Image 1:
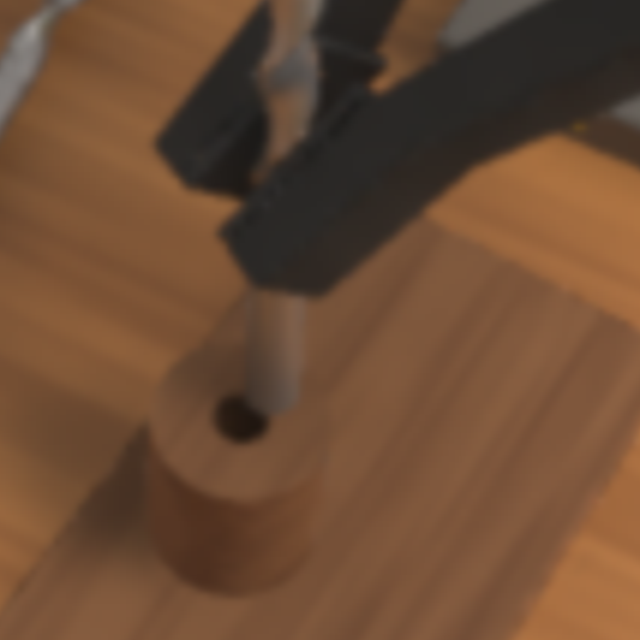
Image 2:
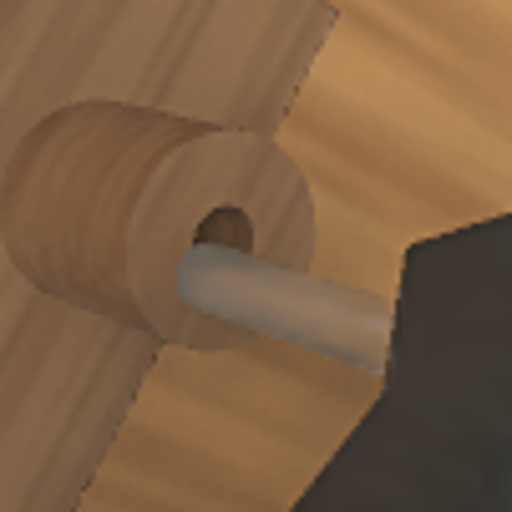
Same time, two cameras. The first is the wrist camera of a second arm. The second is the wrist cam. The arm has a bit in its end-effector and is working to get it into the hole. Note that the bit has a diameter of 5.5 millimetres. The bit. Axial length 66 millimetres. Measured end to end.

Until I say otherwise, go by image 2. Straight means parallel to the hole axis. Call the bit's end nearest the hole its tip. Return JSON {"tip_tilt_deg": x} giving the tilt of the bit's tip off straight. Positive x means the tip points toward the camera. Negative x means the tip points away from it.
{"tip_tilt_deg": 2}
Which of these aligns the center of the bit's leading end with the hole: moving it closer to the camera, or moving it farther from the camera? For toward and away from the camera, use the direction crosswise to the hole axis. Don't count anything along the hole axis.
Farther
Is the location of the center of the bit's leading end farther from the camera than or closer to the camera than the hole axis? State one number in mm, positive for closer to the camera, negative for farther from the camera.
2.0
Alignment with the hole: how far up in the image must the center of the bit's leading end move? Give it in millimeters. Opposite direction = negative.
3.1
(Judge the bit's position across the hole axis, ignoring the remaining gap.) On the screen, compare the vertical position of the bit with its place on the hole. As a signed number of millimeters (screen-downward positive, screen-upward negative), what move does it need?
-3.1 mm
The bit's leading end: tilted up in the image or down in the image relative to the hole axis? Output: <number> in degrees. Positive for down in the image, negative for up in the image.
0
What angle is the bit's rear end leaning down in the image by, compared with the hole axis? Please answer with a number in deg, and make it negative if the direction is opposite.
0
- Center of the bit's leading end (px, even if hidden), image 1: [271, 393]
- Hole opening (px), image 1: [241, 418]
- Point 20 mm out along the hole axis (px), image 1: [251, 311]
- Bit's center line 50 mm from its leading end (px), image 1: [285, 85]
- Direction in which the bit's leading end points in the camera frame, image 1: [0.04, 0.67, 0.74]
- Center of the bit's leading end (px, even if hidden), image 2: [201, 274]
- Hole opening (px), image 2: [224, 241]
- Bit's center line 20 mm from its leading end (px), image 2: [357, 327]
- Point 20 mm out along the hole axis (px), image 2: [373, 287]
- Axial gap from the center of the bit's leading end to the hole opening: 1.3 mm
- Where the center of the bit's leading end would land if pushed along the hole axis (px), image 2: [192, 271]
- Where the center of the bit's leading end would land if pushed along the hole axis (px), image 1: [270, 400]
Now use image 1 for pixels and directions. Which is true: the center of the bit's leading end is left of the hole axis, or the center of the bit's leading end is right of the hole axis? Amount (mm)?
Right, 2.7 mm
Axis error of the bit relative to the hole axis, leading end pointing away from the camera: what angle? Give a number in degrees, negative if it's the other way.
-1
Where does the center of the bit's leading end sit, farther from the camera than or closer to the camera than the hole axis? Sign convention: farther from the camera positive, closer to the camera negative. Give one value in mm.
2.5
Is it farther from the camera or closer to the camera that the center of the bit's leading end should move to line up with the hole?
Closer
